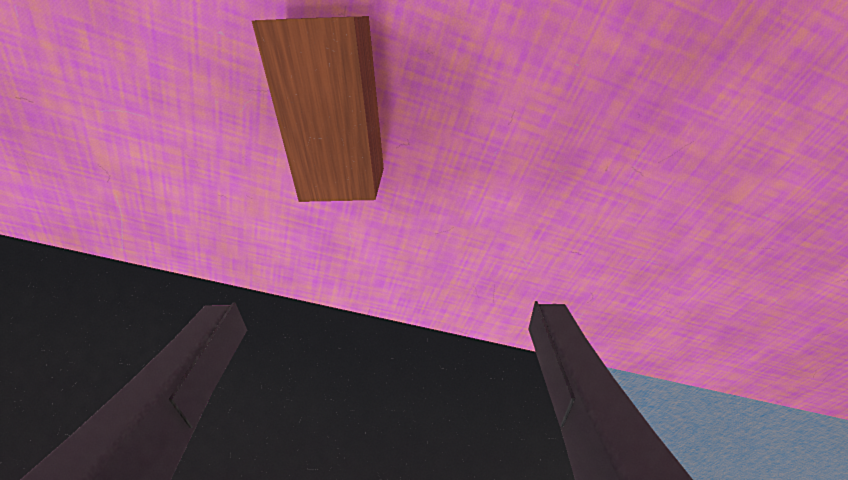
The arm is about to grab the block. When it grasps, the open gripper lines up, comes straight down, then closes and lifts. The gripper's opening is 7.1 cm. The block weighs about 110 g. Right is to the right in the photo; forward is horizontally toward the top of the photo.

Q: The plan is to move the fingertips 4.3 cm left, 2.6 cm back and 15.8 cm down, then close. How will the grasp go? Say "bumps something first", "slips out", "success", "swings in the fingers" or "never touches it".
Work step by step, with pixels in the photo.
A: Open fingertips: [294, 169] and [400, 168]
Their height above the table: 0.4 cm
Way in: clear.
The fingers overlap it by 4.3 cm from their tips.
Width at the pads: 4.3 cm
Once gripped, the pads press on it head-on.
Weight: about 110 g
Center of mass: [332, 111], 4.3 cm horizontally from the middle of where it's gripped
The pads can hold that.
Answer: success

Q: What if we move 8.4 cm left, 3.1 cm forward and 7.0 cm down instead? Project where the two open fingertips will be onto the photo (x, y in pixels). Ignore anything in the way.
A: [74, 114] and [267, 113]

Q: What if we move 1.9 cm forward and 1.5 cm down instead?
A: [245, 219] and [529, 217]
